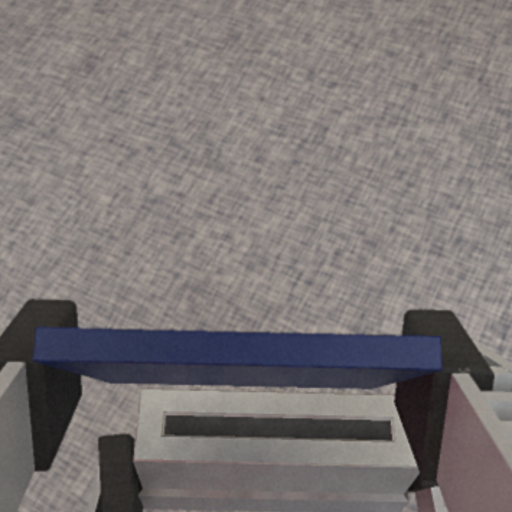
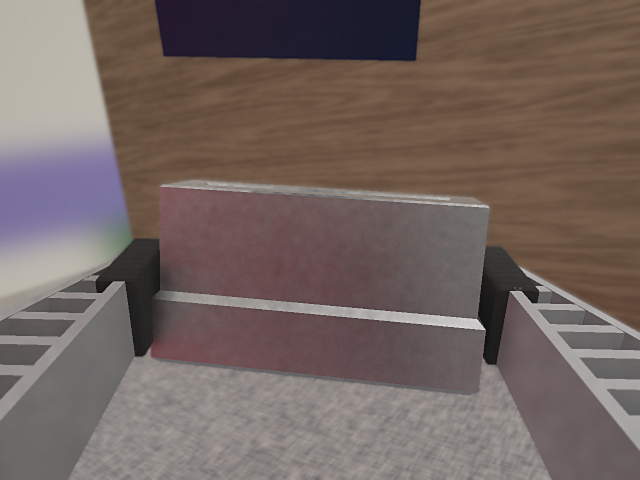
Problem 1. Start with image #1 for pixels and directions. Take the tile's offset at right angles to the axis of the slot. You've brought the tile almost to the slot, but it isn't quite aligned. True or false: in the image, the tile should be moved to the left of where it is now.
False

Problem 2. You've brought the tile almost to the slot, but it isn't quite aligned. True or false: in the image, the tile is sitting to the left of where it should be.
True

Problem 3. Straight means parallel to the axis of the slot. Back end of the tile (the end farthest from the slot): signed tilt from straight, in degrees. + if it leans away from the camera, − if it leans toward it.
-20°

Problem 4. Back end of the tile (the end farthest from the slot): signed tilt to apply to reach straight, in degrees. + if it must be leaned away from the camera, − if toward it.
20°

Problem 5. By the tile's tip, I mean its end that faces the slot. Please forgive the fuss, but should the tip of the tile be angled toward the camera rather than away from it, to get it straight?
Yes
